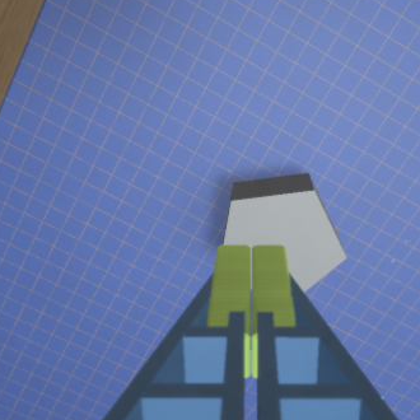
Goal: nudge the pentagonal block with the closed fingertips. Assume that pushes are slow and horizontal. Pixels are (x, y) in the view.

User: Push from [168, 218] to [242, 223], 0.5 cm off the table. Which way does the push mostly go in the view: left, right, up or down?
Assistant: right

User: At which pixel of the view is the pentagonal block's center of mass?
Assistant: [278, 235]

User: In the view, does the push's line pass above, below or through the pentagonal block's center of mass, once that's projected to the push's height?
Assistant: Through it

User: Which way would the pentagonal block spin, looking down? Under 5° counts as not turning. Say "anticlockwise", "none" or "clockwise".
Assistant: none
